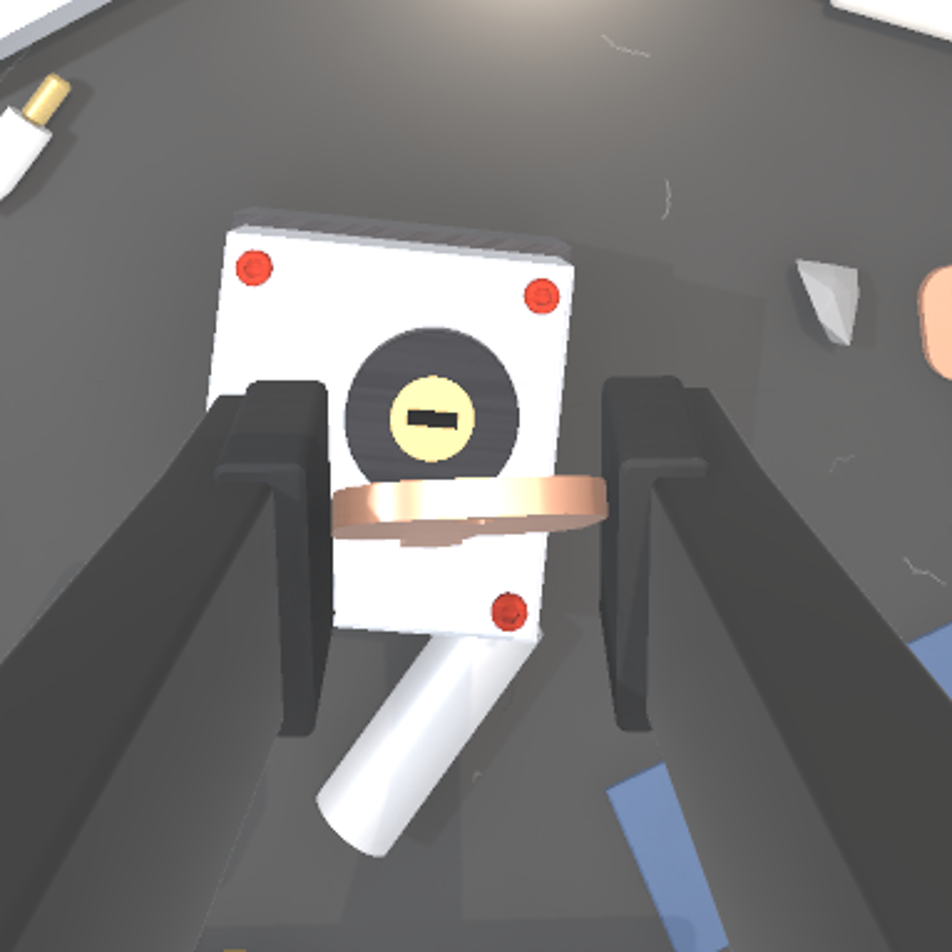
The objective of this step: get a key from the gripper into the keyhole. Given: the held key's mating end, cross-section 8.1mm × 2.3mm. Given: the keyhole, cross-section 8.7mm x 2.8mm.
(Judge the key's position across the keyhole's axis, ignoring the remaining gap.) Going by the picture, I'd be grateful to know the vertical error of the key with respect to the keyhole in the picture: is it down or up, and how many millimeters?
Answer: Down, 2.3 mm
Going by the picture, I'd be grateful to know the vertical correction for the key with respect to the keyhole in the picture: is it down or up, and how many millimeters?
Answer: Up, 2.3 mm
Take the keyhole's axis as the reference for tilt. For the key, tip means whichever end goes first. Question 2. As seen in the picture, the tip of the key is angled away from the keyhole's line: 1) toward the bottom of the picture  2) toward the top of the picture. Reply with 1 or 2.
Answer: 1
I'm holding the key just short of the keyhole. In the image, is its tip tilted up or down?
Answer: Down
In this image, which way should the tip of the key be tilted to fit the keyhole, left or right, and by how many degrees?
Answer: Right, 4 degrees
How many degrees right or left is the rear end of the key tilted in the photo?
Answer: 4° right.
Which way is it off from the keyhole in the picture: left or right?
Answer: Left
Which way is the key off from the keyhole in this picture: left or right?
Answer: left
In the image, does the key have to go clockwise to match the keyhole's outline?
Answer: Yes.
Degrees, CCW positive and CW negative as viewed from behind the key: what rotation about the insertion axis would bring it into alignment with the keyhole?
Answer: -7°
